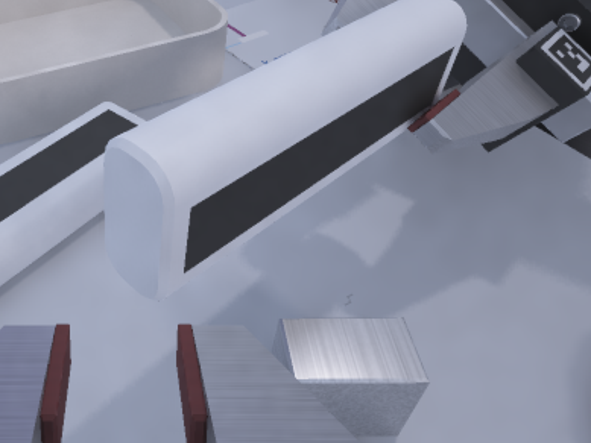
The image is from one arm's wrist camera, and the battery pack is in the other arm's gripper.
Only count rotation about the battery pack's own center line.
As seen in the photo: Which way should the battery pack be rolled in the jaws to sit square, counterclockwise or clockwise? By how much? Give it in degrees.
clockwise, 27.9°
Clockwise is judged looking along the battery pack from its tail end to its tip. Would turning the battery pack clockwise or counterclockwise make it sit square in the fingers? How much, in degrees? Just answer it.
counterclockwise, 27.9°
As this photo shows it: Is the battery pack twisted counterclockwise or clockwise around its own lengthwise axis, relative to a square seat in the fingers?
counterclockwise
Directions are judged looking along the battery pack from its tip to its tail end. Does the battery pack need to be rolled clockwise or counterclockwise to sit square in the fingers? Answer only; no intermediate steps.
clockwise
